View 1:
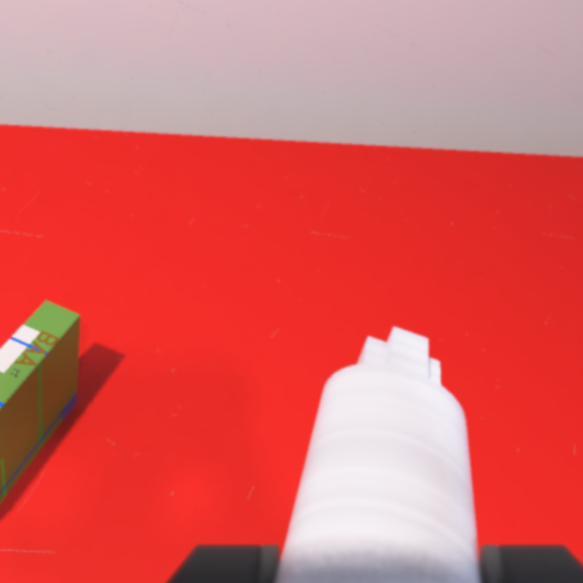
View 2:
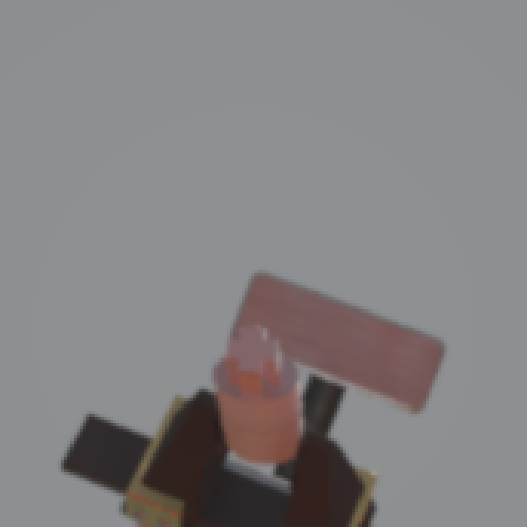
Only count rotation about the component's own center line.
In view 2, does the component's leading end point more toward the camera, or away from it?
Toward
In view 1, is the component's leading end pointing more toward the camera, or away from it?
Away
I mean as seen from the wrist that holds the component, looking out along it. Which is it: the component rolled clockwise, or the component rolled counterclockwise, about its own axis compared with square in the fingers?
Clockwise
